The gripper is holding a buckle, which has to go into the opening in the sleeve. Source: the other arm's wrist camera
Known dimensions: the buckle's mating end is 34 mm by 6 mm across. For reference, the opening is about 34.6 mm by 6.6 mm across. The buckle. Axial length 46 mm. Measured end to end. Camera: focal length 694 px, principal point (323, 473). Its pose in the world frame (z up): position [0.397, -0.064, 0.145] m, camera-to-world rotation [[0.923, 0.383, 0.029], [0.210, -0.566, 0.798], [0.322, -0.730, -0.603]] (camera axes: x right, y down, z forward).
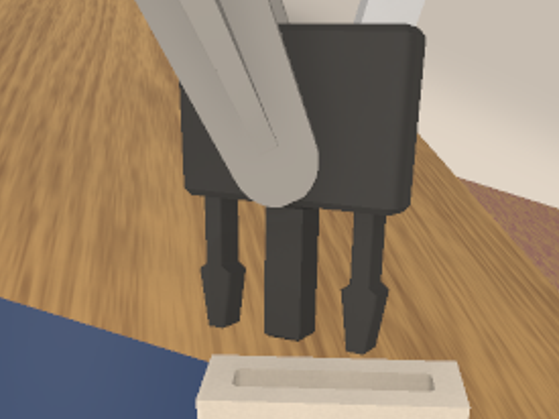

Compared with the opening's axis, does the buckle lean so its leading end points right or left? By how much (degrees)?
Left, 2°

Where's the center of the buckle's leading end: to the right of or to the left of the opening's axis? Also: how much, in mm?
Left, 7.7 mm

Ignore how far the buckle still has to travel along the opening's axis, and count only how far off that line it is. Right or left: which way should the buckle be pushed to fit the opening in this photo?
It should be pushed to the right.

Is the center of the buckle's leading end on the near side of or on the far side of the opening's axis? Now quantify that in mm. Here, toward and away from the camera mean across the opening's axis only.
Far side, 6.2 mm

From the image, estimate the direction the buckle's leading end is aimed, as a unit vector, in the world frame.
[0.31, -0.14, -0.94]

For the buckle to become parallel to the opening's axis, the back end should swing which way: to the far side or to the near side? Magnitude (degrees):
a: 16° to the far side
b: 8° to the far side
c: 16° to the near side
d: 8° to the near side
d

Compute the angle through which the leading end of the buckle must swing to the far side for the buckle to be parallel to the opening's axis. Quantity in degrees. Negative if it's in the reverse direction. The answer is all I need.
8

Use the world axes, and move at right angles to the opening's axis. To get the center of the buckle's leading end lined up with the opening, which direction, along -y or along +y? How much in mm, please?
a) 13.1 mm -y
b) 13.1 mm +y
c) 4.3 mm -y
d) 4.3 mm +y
c

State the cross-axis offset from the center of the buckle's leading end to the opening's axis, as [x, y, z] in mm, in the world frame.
[8.4, -4.3, 2.8]

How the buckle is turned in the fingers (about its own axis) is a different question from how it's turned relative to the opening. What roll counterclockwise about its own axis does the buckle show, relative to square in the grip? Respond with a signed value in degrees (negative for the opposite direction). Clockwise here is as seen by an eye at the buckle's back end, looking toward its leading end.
-25

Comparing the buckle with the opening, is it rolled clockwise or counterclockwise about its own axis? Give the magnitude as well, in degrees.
Clockwise, 25°
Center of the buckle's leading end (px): (289, 335)
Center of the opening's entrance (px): (333, 379)
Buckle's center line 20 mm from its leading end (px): (292, 214)
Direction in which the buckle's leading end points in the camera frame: [-0.04, 0.88, 0.46]

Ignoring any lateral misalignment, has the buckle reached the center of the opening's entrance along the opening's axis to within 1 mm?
No
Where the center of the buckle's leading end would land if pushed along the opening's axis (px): (290, 363)
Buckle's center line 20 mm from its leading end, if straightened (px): (288, 218)
